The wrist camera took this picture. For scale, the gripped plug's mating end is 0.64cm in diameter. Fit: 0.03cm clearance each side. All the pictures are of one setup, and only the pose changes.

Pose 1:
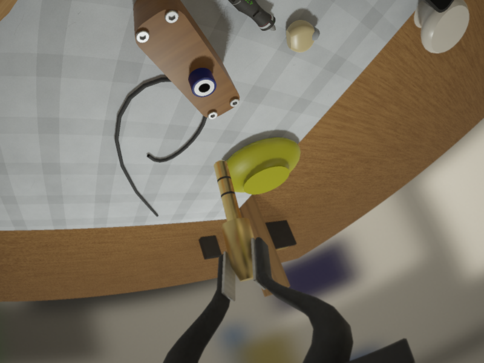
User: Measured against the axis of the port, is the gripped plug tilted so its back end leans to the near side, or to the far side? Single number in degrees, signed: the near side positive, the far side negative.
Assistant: -2

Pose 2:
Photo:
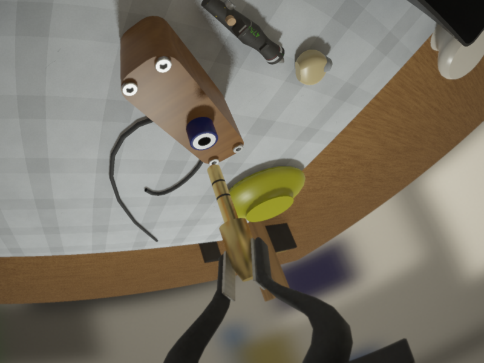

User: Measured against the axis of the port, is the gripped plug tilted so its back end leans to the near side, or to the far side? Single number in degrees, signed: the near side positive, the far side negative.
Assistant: 0

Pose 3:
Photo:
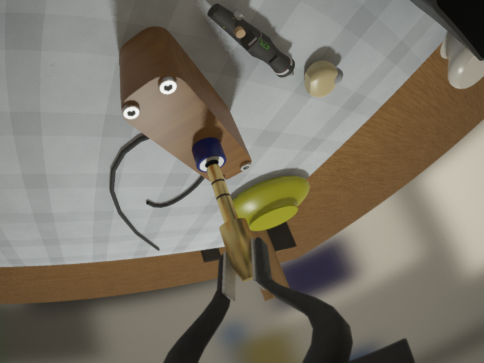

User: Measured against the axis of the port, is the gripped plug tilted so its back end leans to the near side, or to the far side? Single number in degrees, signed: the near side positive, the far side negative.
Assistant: 0

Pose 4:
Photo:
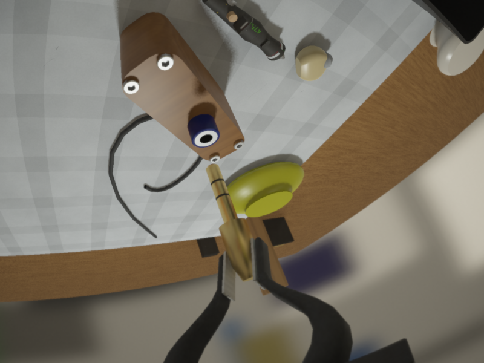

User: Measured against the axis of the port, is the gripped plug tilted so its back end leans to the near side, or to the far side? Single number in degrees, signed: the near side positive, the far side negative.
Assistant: 0

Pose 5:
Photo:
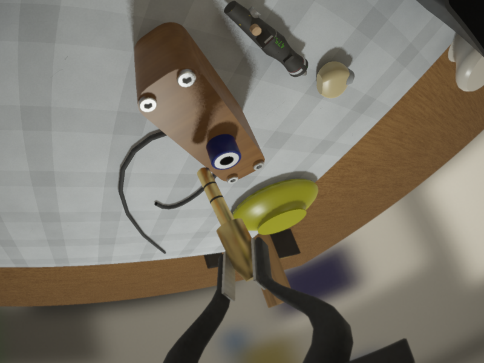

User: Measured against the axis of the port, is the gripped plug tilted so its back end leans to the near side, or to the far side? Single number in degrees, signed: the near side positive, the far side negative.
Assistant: -3

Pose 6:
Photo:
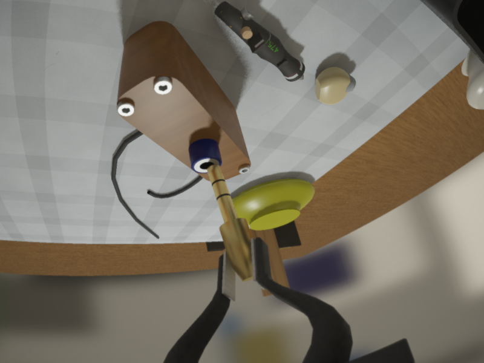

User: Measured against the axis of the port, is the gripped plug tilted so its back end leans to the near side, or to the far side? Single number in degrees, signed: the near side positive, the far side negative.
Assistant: 2

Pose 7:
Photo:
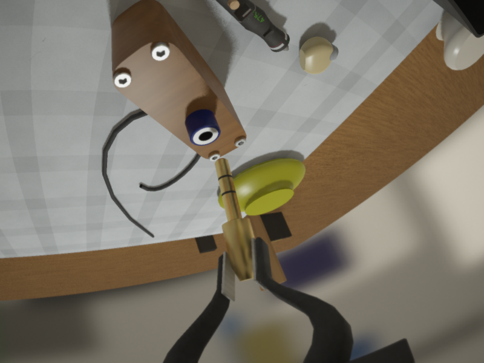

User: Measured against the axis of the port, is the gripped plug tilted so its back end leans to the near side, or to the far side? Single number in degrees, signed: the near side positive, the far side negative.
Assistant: -2

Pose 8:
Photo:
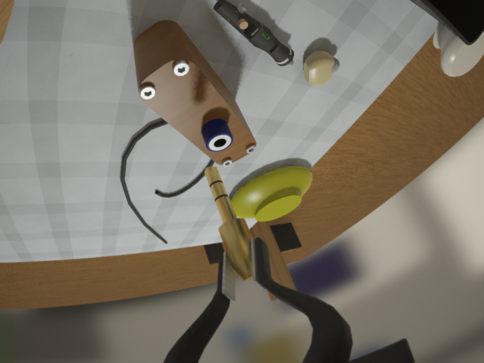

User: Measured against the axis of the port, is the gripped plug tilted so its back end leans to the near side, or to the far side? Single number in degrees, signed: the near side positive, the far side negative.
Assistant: 0
